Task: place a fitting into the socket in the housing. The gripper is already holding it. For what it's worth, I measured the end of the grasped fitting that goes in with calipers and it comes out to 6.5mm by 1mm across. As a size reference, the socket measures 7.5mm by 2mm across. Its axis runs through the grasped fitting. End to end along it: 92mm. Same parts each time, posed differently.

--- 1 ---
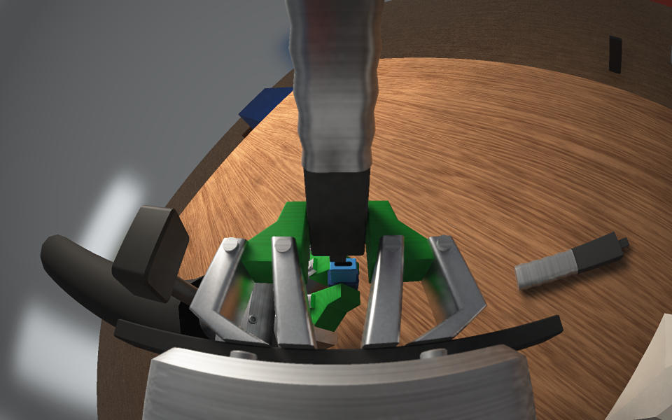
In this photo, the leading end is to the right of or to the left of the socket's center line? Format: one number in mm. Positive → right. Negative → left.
-2.2
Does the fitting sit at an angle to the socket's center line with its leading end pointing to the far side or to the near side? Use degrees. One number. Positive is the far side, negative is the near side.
0
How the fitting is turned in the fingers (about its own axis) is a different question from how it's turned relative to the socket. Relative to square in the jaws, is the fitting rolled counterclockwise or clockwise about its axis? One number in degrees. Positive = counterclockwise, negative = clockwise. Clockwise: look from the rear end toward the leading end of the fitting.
0
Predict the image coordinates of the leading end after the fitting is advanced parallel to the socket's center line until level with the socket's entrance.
[338, 269]

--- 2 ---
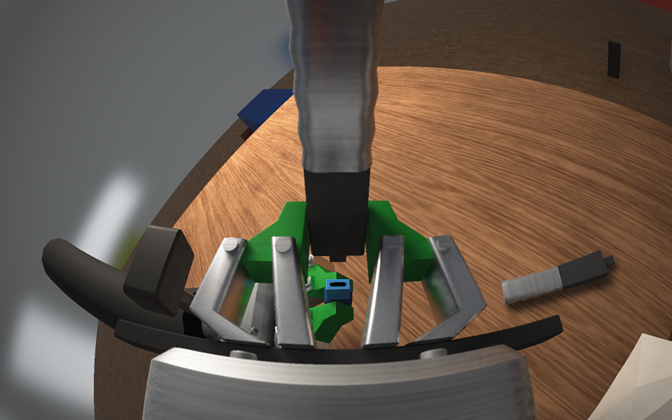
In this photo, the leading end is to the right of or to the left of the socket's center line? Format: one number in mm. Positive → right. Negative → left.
0.0
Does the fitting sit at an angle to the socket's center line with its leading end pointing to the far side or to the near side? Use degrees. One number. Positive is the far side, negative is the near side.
0
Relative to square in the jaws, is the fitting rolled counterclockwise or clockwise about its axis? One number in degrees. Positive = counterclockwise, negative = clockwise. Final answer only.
0
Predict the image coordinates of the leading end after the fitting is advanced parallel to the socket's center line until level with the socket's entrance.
[338, 284]

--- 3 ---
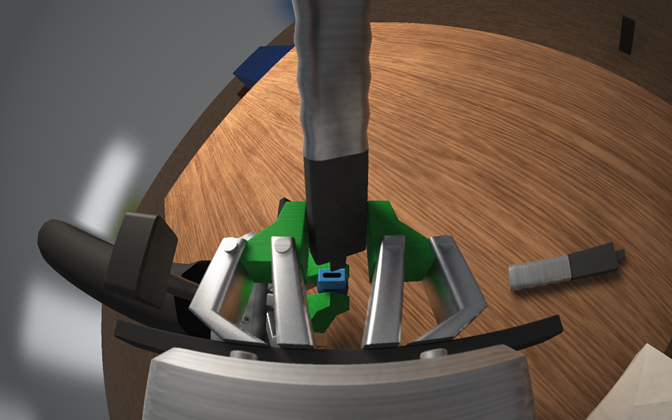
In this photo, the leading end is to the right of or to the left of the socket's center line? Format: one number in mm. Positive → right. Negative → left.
2.6
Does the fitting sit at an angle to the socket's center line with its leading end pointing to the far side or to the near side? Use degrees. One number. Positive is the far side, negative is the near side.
-20
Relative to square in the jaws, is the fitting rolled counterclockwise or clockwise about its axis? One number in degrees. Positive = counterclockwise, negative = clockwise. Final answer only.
22
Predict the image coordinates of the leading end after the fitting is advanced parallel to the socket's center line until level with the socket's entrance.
[338, 275]

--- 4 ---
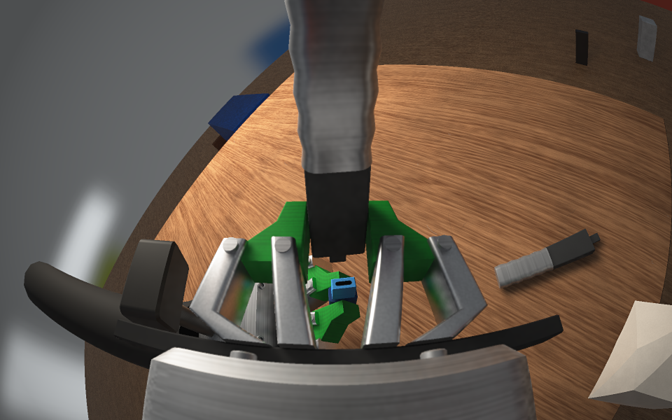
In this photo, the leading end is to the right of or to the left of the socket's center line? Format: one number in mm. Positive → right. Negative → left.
-3.0
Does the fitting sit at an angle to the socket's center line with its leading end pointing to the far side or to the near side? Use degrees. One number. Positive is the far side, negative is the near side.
0
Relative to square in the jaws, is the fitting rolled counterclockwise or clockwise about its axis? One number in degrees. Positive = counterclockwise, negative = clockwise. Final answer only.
6
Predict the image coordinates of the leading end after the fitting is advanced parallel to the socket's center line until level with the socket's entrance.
[337, 284]

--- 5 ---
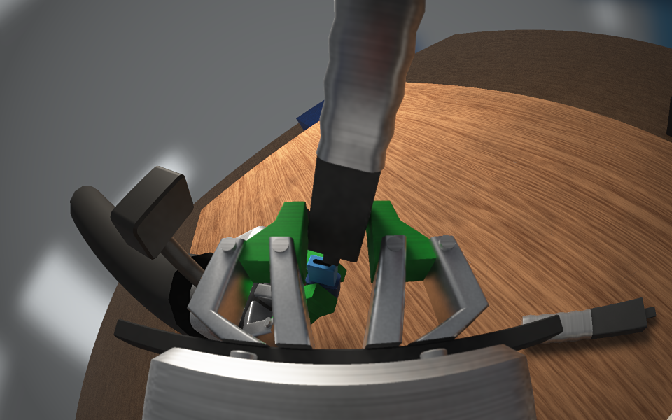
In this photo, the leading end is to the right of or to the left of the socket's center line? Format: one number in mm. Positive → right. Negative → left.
3.2
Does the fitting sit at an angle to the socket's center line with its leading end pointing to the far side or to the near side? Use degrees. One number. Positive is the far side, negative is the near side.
1
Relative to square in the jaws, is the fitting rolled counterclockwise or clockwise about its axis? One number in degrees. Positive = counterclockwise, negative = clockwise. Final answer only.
-14
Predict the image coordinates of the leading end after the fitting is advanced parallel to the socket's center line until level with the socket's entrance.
[330, 264]

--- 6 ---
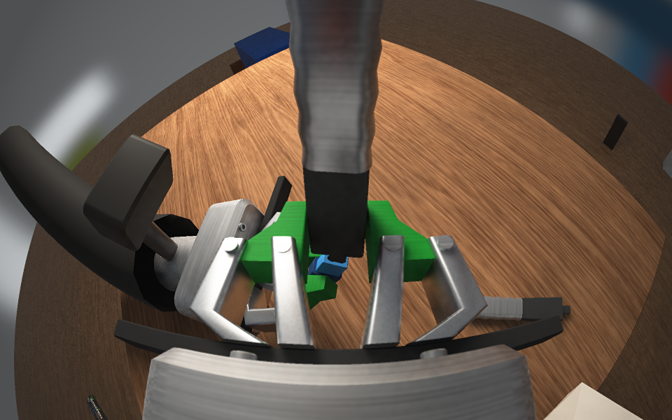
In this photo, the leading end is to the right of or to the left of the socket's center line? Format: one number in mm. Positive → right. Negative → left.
-1.6
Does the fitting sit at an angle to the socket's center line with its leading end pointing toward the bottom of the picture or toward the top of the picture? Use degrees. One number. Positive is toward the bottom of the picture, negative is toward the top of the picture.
10
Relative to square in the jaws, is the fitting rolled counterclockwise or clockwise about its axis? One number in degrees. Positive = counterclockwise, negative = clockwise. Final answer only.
-7
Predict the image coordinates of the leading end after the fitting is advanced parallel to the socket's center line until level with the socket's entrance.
[332, 266]

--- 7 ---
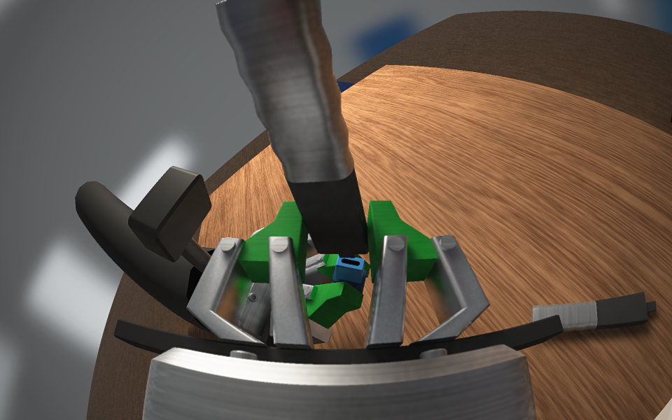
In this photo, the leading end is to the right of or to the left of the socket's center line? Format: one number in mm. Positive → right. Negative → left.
-1.4
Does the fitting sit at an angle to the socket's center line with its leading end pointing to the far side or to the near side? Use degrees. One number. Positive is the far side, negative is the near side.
5
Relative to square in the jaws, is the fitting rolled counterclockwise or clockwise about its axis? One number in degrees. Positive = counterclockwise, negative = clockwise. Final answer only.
-6
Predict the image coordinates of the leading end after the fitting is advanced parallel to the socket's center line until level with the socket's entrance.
[347, 260]

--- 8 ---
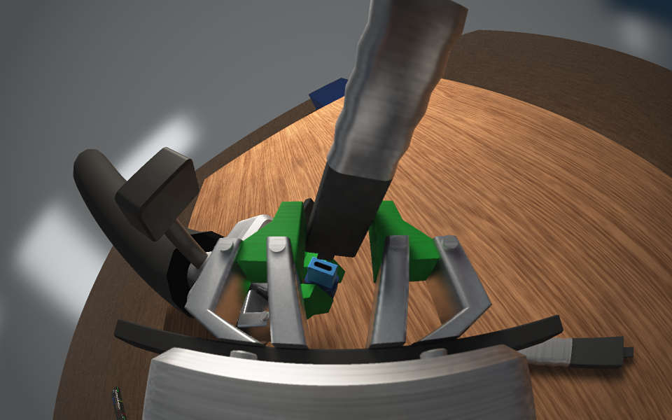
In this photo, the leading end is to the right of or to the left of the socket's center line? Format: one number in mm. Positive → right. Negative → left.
0.4
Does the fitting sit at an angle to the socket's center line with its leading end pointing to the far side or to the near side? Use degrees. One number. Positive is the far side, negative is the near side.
1
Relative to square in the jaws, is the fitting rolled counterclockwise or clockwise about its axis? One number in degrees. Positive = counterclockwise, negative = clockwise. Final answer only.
0
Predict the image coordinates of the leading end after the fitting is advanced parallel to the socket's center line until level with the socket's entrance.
[324, 263]
